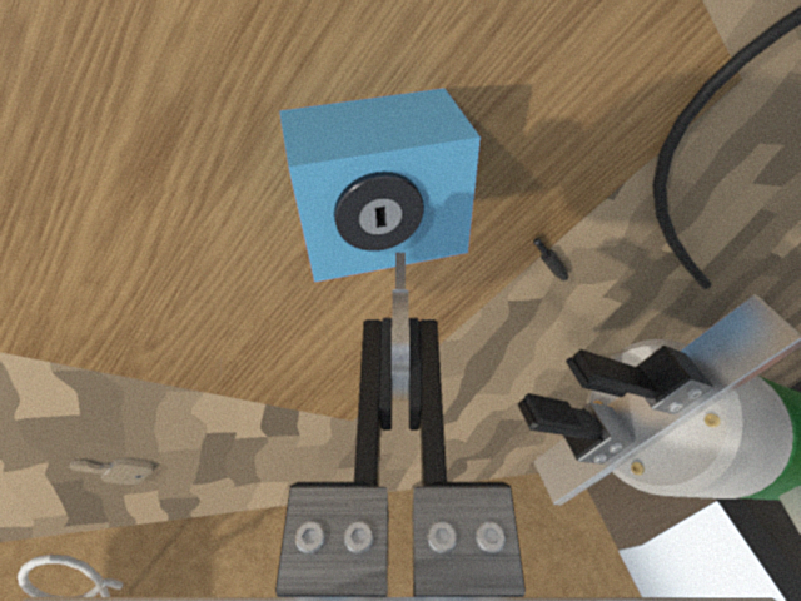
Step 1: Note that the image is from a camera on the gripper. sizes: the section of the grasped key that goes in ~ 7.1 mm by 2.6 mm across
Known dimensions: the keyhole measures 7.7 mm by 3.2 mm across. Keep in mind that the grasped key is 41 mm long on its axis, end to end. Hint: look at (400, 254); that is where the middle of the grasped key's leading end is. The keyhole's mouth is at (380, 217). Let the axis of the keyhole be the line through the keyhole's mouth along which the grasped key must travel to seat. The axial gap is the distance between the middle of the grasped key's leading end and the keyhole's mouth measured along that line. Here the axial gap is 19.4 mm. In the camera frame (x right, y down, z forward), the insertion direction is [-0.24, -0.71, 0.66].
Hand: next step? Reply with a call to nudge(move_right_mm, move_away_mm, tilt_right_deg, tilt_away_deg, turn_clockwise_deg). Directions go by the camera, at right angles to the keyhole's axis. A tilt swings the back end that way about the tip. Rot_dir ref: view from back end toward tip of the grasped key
nudge(-1.6, 0.8, 15, -1, -1)
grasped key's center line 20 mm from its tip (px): (400, 313)
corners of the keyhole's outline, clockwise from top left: (374, 207), (385, 205), (386, 226), (376, 227)
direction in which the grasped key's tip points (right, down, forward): [0.00, -0.78, 0.62]
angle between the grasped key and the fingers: 0 deg
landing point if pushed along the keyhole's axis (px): (384, 213)
